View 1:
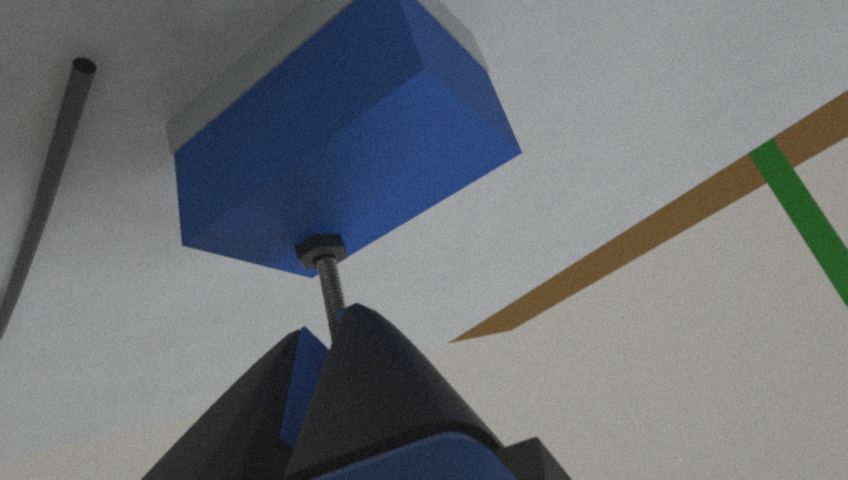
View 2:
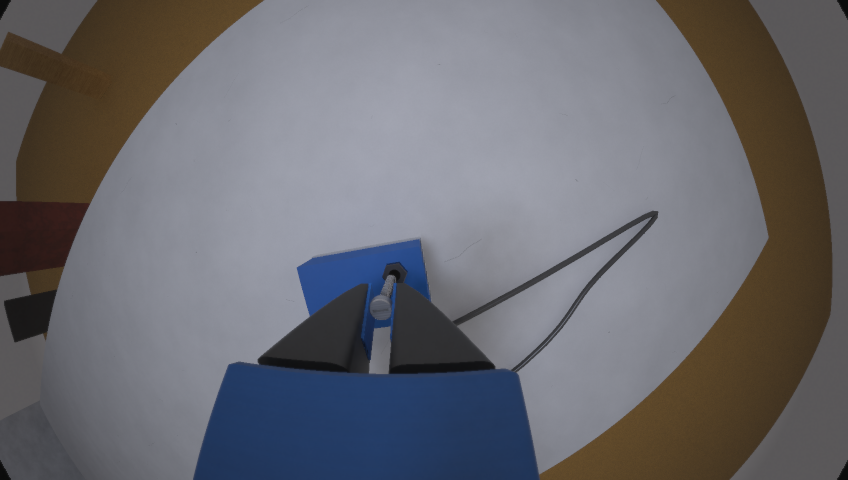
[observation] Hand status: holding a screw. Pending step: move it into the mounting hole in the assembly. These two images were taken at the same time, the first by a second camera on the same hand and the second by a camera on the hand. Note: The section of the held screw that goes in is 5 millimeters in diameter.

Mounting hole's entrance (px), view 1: (323, 259)
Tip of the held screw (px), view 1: (326, 262)
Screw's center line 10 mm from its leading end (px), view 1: (333, 297)
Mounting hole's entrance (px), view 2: (394, 275)
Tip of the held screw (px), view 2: (391, 279)
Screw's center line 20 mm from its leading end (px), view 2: (385, 295)
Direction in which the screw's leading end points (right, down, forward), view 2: [0.02, -0.22, 0.97]
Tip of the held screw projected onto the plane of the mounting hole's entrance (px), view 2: (391, 278)
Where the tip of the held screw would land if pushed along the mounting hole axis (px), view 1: (325, 255)
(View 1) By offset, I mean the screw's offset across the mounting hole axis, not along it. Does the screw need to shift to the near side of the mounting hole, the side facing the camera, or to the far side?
far
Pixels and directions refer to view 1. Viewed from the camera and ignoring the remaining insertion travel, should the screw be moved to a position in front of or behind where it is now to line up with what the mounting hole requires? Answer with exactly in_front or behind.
behind
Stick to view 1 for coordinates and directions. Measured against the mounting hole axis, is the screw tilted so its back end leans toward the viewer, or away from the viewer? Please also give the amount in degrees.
5° toward
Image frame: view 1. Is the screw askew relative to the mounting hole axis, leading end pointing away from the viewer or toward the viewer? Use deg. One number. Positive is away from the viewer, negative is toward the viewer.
5
